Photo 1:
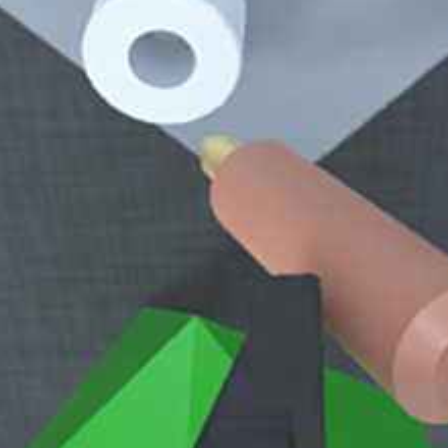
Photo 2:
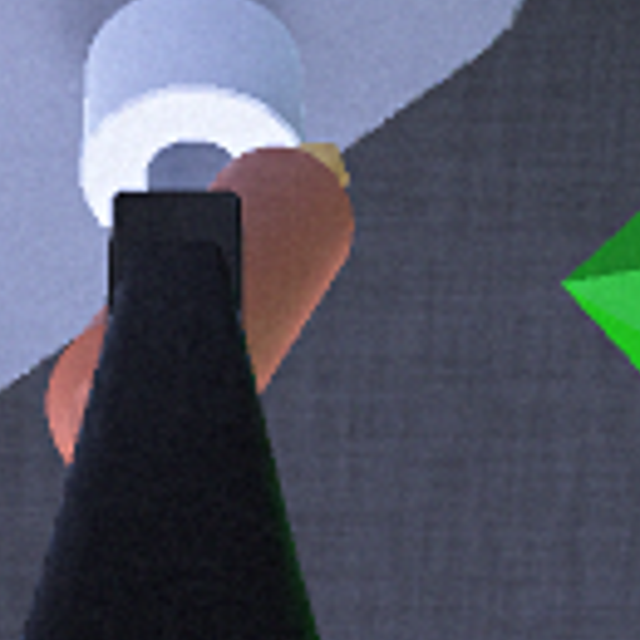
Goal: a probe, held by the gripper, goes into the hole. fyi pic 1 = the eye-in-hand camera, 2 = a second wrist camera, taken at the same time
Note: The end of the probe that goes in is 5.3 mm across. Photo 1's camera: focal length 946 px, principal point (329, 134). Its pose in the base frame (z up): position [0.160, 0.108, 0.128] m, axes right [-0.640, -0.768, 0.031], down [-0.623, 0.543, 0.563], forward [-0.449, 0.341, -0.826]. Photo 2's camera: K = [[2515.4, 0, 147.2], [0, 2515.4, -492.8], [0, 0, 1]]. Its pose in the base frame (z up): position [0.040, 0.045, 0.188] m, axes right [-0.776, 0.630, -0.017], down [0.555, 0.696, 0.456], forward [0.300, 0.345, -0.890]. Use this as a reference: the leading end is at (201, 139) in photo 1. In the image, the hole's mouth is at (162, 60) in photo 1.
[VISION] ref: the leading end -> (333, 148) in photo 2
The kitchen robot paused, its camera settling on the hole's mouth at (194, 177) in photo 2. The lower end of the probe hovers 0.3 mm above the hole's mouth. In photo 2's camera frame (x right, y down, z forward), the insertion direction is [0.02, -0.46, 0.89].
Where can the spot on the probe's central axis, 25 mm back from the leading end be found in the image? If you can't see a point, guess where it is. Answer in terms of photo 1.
(280, 206)
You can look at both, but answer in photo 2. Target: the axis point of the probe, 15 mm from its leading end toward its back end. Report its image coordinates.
(293, 202)
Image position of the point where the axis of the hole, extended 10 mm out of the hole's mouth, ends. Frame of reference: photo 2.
(193, 266)
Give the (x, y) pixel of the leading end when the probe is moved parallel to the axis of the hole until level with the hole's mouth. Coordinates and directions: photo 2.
(333, 145)
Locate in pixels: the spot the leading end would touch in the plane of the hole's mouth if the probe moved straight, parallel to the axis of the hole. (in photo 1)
(201, 137)
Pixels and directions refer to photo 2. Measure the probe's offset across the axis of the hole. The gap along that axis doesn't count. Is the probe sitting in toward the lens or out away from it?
in
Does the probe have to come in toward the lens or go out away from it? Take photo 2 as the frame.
out
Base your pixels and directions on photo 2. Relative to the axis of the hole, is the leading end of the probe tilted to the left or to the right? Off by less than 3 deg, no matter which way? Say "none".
right
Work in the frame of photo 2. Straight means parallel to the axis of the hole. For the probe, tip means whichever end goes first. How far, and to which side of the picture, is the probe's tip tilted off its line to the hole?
14° to the right
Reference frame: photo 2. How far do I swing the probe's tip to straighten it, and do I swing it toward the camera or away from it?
26°, toward the camera
